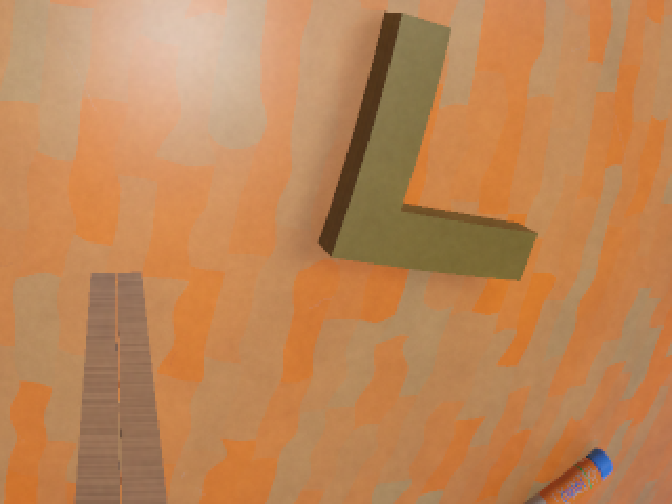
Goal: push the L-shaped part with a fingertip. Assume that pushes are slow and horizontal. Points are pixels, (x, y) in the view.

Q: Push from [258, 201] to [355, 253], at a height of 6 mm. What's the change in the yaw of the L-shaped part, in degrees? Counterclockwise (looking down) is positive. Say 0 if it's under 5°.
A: 16
